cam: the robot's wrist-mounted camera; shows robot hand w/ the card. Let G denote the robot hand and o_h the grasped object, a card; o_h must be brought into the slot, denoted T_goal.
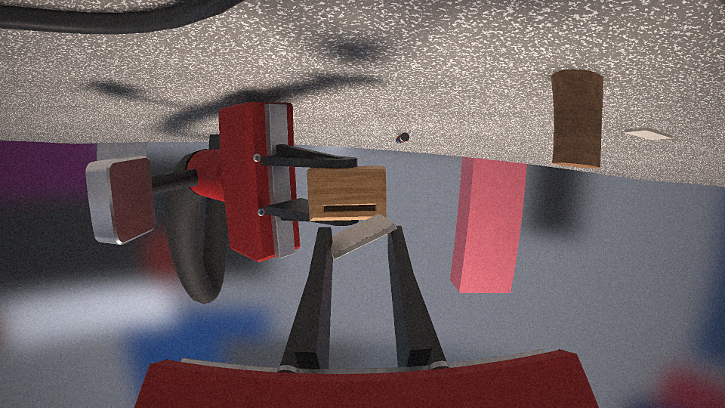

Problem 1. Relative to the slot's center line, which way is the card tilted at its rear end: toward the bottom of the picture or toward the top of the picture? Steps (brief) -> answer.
Leading end at (355, 227)
30 mm back along its center line: (364, 240)
If it were straight, that would be at (354, 252)
The difference has a component of 11.0 px toward the top of the picture
At about 2.7 px/mm, that's 11.0 / 2.7 = 4.1 mm
Its rear end leans asin(4.1 / 30) = 8° that way, so its leading end points toward the bottom of the picture
=> up
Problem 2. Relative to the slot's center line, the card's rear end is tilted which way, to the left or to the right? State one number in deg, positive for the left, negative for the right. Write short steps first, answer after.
Leading end at (355, 227)
30 mm back along its center line: (364, 240)
If it were straight, that would be at (354, 252)
The difference has a component of 9.3 px to the right
At about 2.88 px/mm, that's 9.3 / 2.88 = 3.2 mm
Its rear end leans asin(3.2 / 30) = 6° that way, so its leading end points to the left
=> -6
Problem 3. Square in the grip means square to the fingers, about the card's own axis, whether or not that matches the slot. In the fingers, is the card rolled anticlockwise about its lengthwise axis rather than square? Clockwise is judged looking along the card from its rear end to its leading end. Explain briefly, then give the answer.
Across its leading end, its midline runs from (330, 239) to (380, 215)
Square in the fingers, that would run from (327, 228) to (382, 226)
So it's rolled about 24° anticlockwise
=> yes
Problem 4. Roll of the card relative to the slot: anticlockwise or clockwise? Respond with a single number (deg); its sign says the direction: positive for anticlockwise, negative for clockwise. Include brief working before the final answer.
Across its leading end, its midline runs from (330, 239) to (380, 215)
Matched to the slot, that would run from (327, 228) to (382, 226)
So it's rolled about 23° anticlockwise
=> 23
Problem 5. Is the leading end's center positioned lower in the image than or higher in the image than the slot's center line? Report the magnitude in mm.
lower, 4.5 mm
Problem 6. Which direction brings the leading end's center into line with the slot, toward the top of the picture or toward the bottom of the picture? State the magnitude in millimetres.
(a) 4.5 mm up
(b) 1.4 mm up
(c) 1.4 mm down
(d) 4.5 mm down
a
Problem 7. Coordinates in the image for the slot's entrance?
(349, 208)
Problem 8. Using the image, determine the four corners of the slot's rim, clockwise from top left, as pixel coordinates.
(323, 206), (375, 204), (375, 210), (323, 212)
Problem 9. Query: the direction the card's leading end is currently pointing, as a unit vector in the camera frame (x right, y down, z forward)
[-0.12, -0.08, 0.99]
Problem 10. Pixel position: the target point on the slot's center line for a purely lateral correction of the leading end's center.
(348, 217)
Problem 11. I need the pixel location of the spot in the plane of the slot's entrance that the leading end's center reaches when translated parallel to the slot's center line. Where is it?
(355, 217)
